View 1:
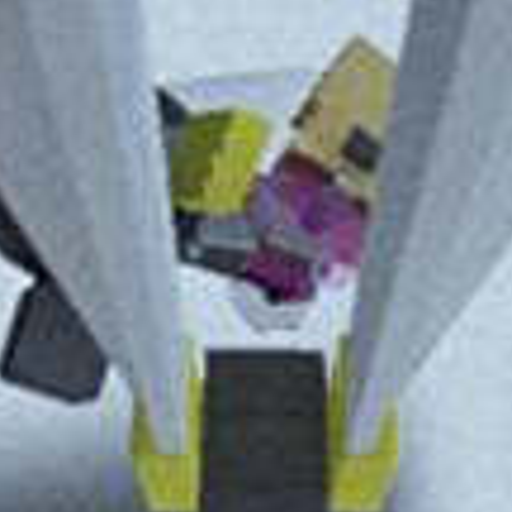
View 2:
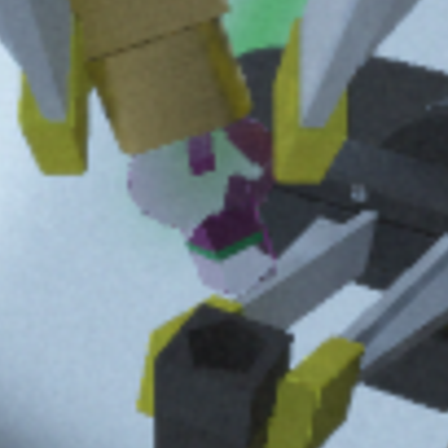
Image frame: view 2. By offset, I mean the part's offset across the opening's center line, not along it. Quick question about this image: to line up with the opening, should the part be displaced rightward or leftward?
It should be displaced leftward.

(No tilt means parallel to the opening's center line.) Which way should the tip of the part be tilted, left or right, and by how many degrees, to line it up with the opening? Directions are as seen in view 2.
Left, 22 degrees

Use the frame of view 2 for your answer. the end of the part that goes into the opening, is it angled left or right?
right

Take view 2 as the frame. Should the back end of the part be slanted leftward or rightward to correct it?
It should be slanted rightward.

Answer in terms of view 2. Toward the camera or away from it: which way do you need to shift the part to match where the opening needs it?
Toward

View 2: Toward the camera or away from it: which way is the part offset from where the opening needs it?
Away

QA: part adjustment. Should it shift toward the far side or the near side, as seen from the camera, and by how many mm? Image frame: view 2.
Near side, 4 mm

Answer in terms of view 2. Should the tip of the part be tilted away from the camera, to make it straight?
Yes

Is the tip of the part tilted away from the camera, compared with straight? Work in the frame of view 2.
No
